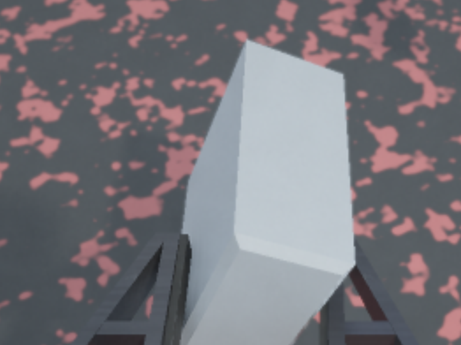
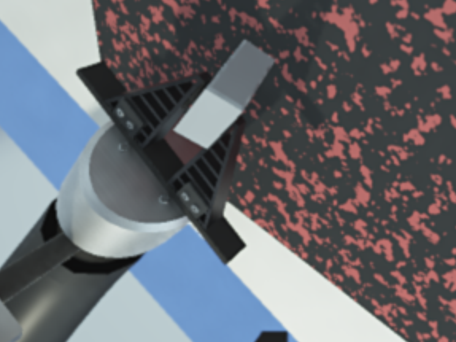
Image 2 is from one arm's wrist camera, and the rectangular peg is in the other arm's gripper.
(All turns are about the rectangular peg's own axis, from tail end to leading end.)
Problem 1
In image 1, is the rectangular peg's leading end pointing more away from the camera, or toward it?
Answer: Away
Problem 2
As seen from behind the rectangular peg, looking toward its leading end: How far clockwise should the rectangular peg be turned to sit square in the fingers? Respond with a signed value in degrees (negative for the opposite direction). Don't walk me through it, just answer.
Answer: -24
